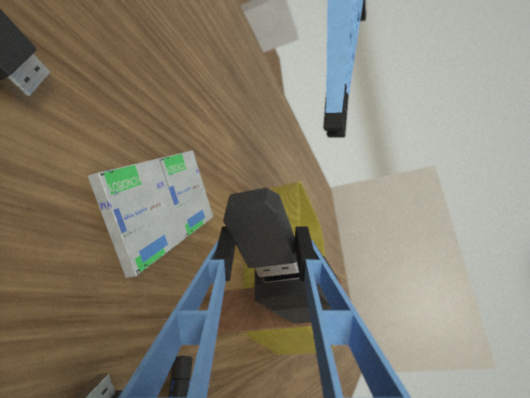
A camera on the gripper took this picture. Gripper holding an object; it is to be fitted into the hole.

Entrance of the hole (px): [282, 272]
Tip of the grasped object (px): [278, 269]
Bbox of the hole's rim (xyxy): [263, 263, 302, 282]
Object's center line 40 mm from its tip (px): [254, 214]
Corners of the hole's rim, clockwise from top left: [263, 268], [301, 263], [302, 277], [263, 282]
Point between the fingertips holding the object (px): [264, 236]
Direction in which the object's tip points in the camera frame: [0.30, 0.74, 0.60]
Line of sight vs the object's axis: 41 degrees
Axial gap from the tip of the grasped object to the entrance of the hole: 17.0 mm
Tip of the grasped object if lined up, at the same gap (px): [272, 263]
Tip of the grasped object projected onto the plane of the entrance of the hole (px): [288, 278]

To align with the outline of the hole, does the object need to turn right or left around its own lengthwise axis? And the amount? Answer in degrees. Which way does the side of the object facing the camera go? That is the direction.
0 degrees

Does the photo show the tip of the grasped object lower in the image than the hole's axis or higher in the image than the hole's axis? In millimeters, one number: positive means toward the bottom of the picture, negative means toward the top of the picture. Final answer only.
3.4

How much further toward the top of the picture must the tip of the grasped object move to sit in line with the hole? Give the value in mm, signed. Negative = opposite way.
3.4

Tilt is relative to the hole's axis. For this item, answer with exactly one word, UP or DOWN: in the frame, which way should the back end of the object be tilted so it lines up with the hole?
DOWN

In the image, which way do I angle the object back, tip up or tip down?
Tip up

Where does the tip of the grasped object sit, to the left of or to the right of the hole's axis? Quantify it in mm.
Right, 3.7 mm

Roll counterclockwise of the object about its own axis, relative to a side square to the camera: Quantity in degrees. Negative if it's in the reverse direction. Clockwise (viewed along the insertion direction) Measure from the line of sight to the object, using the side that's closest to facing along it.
-23

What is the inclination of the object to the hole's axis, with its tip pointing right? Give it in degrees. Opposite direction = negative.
-2

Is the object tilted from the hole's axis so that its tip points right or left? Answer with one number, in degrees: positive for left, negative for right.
2
